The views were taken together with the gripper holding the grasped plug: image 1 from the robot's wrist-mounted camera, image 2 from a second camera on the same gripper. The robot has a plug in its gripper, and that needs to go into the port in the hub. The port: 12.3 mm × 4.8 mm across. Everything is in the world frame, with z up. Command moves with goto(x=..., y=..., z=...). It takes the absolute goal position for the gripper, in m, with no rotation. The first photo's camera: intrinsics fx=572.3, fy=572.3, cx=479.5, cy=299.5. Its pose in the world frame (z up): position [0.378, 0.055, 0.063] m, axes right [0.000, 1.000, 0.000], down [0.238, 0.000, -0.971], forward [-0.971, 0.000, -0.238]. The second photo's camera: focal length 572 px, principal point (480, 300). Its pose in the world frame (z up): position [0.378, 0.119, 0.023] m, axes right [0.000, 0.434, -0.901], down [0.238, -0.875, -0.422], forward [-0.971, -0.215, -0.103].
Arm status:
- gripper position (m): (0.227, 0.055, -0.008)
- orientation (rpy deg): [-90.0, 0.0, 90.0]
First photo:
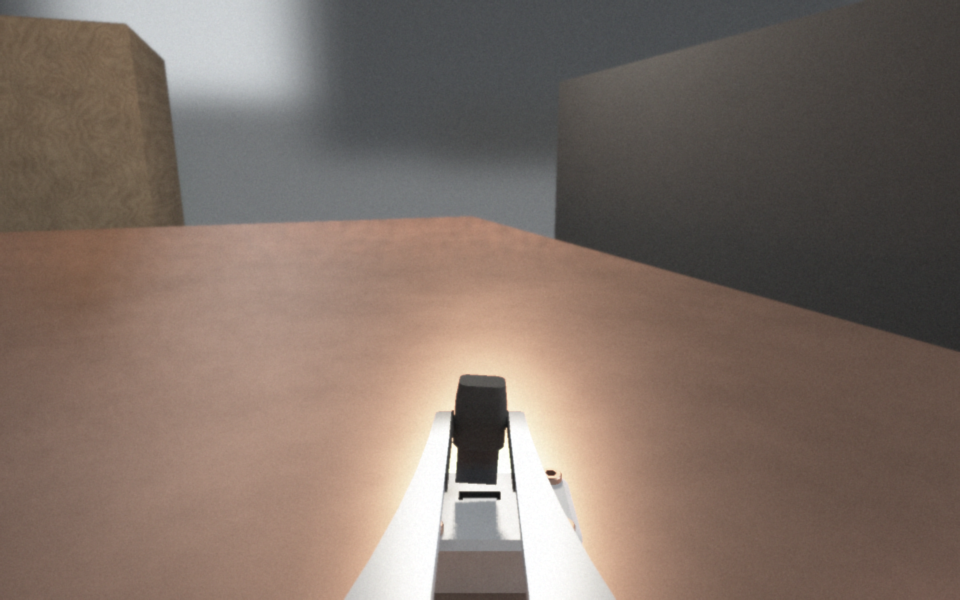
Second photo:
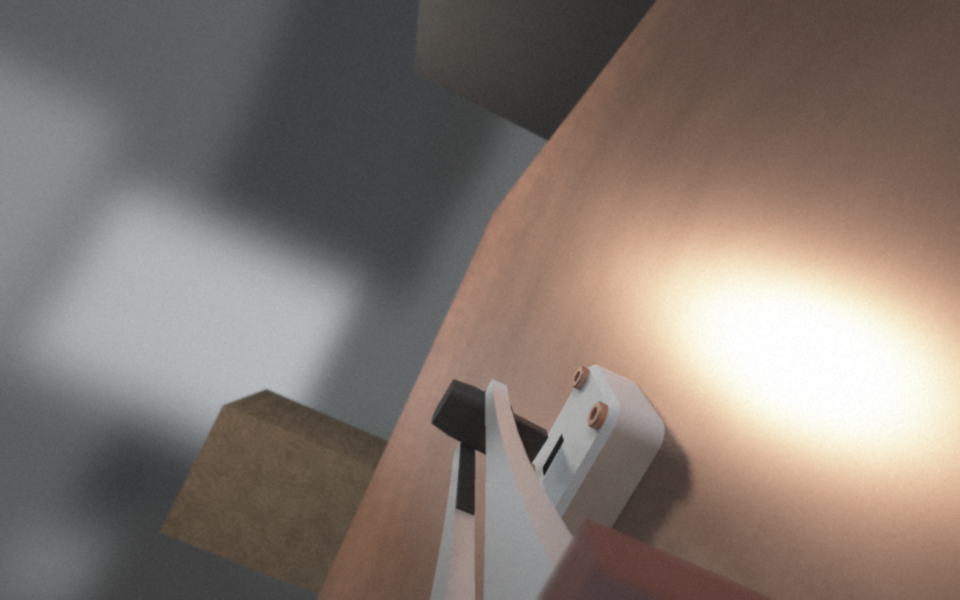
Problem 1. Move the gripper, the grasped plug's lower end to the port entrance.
goto(x=0.228, y=0.056, z=-0.012)
